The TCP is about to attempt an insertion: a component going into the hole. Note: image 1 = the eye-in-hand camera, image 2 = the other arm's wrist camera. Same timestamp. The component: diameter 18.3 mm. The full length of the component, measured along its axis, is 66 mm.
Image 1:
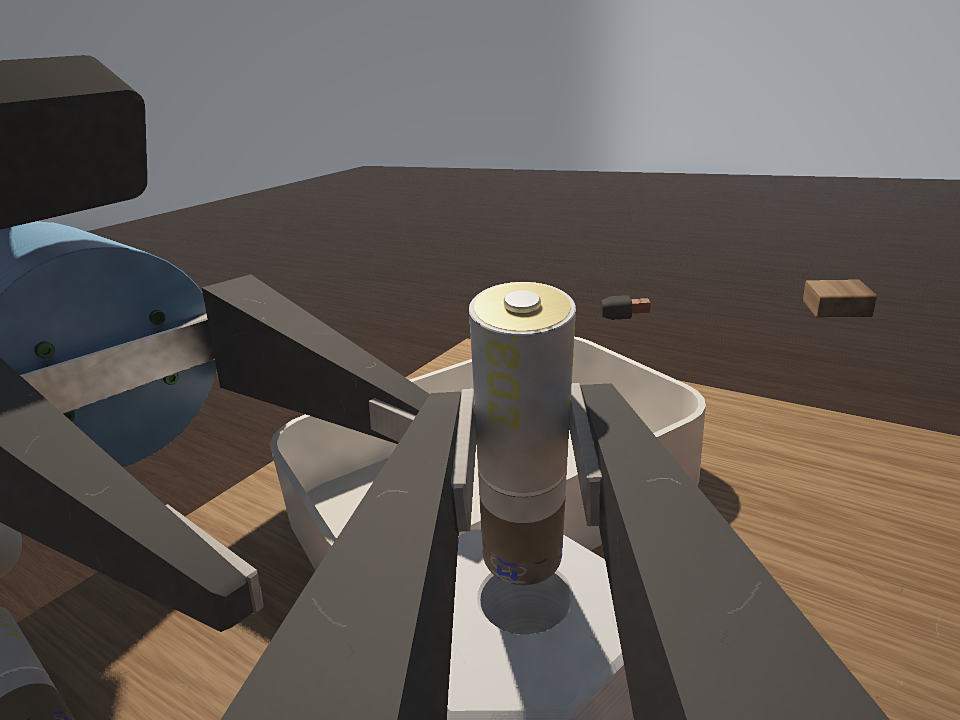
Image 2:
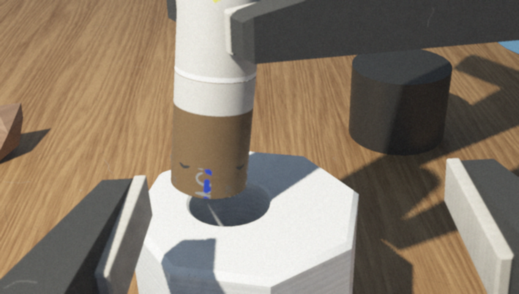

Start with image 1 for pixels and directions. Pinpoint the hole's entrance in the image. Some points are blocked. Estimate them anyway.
(525, 595)
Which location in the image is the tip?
(522, 552)
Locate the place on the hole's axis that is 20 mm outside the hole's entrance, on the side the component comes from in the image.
(520, 525)
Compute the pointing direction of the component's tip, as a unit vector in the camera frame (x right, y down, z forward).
[0.03, 0.82, 0.57]
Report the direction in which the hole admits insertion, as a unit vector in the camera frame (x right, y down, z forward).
[0.07, 0.90, 0.43]
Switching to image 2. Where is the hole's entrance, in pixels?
(229, 200)
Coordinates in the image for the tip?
(208, 182)
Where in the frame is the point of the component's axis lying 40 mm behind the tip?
(219, 16)
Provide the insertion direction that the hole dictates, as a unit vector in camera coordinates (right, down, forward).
[0.02, 0.87, 0.49]
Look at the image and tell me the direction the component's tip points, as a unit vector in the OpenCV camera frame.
[-0.09, 0.92, 0.38]
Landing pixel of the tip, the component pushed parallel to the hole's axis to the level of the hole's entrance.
(210, 208)
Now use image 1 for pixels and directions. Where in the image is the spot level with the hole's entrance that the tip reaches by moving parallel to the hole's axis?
(523, 577)
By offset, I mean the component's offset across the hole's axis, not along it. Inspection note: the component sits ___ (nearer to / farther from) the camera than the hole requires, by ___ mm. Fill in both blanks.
Farther from, 5.6 mm
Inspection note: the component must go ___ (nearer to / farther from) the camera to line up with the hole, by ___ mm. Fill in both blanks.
Nearer to, 5.6 mm
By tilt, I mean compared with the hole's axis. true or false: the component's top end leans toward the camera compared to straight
true
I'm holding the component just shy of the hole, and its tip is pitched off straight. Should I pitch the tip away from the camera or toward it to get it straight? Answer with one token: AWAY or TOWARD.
TOWARD
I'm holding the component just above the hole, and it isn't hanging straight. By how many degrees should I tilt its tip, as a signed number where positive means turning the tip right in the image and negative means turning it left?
2°
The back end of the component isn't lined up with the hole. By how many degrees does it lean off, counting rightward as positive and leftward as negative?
+2°
